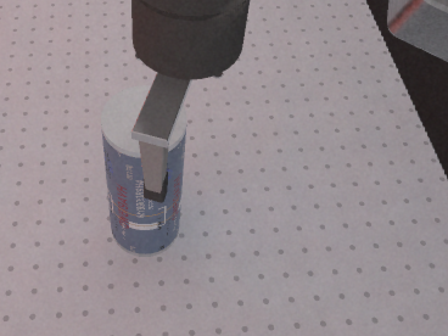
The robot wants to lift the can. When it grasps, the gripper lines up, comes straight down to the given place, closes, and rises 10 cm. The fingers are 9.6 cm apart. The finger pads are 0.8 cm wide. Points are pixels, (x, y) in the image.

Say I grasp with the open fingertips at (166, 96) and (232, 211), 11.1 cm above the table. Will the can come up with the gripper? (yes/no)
no
